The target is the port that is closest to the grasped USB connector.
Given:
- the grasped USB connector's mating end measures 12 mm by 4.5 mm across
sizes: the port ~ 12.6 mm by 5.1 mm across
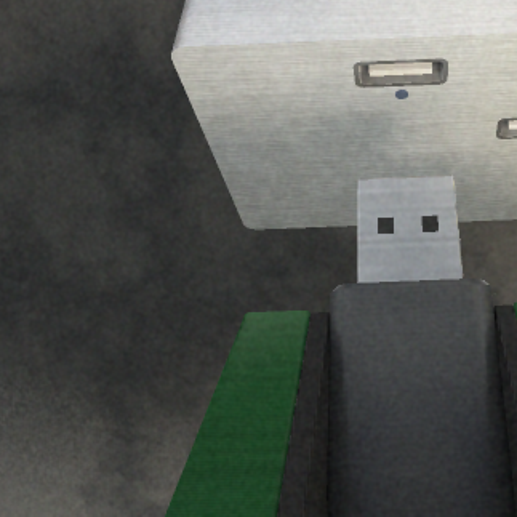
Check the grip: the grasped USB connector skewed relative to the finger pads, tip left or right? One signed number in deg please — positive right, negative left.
0
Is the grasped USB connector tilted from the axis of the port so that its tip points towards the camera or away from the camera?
towards
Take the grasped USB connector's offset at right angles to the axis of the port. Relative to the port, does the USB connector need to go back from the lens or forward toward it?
Back from the lens, 3 mm.
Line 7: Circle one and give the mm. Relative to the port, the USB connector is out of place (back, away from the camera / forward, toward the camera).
Forward, toward the camera, 3 mm
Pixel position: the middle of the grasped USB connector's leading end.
x=405, y=181
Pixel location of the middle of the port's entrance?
x=401, y=73
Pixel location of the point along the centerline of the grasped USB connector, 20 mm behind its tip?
x=414, y=369
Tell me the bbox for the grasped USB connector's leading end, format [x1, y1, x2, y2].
[357, 174, 454, 189]
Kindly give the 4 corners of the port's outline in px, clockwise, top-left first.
x=358, y=64, x=443, y=61, x=442, y=81, x=360, y=84
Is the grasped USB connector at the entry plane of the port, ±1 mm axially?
no
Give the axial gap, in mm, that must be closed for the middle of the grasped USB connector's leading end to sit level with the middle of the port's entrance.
19 mm
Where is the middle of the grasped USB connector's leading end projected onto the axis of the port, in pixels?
x=406, y=193
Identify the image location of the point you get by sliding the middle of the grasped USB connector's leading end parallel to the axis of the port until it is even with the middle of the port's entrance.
x=400, y=60
